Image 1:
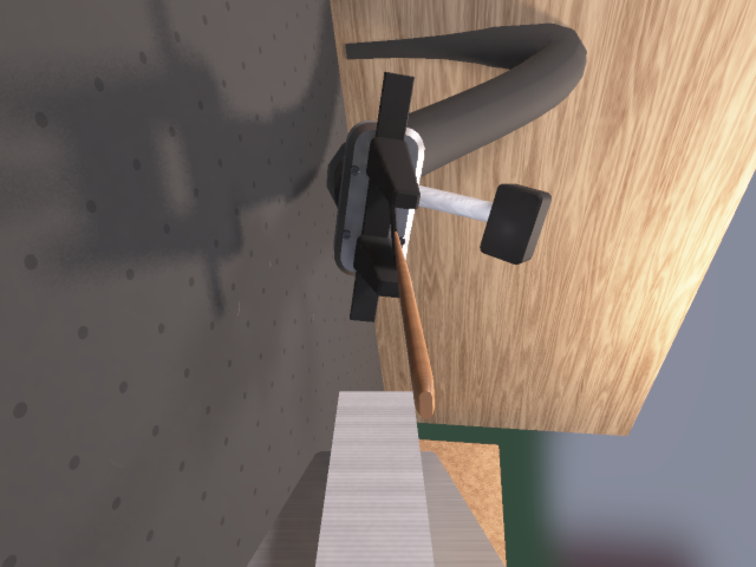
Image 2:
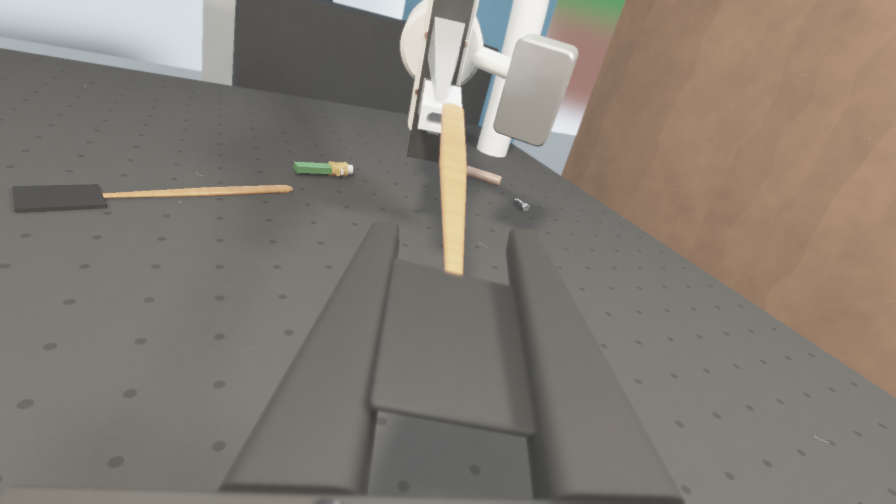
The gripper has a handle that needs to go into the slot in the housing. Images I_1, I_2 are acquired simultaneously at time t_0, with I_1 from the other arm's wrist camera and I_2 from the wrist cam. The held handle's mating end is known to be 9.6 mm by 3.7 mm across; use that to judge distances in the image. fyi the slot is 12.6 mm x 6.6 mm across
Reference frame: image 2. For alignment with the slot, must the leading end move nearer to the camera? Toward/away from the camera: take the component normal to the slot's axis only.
no

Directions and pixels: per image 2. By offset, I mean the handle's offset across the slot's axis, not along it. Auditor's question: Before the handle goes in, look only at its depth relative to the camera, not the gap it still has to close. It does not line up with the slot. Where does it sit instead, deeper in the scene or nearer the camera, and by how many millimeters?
Nearer the camera, 8 mm

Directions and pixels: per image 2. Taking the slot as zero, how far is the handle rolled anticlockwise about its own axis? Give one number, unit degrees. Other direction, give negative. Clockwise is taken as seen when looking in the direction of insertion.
-5

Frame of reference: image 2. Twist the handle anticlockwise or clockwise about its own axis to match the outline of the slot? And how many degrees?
anticlockwise, 5 degrees

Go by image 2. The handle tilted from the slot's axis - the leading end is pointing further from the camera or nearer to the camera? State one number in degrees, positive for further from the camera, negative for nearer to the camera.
-1

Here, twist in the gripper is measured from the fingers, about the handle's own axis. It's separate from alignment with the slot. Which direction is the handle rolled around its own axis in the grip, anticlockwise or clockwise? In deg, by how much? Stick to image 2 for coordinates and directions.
clockwise, 14 degrees
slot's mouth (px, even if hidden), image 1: [376, 435]
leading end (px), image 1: [426, 405]
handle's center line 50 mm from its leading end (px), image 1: [406, 298]
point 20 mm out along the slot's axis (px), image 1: [376, 374]
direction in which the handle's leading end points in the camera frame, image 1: [0.01, 0.35, -0.94]
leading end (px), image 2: [452, 105]
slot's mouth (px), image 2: [439, 120]
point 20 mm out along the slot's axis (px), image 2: [438, 137]
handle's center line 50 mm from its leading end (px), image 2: [452, 154]
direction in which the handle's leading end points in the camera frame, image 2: [0.00, -0.59, 0.81]
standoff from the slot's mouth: 3 mm
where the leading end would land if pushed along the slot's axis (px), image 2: [452, 103]
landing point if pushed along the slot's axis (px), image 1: [427, 414]

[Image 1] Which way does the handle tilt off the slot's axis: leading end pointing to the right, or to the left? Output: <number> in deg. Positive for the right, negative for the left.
1

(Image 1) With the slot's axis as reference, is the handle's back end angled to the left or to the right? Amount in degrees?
left, 1 degree
